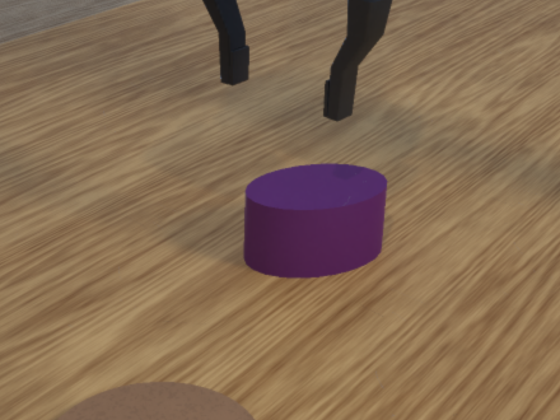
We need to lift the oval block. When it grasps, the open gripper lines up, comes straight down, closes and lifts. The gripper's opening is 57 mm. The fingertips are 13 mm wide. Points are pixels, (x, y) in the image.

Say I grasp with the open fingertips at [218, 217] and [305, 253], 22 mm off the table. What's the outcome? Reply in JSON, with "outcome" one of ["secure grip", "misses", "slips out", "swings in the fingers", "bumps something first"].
{"outcome": "slips out"}
